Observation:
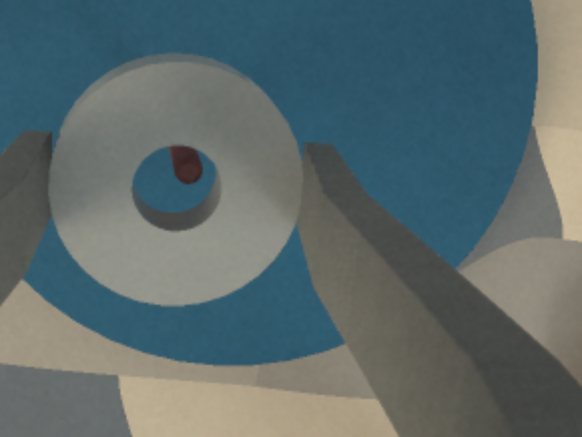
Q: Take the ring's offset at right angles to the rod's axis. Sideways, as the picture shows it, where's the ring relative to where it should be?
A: Too far left
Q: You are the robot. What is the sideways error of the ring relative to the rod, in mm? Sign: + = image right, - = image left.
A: -3 mm
